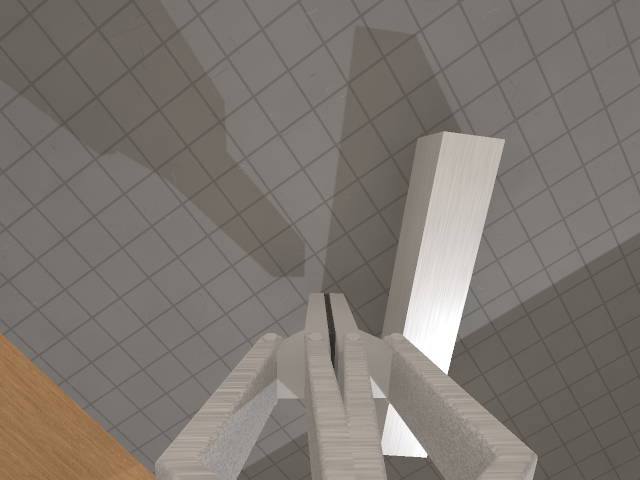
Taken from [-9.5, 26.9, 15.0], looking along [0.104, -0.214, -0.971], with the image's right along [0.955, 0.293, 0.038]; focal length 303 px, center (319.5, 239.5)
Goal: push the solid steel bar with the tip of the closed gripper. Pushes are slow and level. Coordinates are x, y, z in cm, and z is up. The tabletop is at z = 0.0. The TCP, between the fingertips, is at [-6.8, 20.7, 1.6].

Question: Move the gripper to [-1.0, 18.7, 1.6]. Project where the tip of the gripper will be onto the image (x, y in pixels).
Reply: [421, 372]

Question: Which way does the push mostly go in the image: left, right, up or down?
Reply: right

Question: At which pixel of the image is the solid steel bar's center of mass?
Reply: [422, 302]

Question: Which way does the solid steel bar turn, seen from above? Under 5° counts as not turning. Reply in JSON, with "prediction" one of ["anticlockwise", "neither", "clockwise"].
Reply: {"prediction": "anticlockwise"}
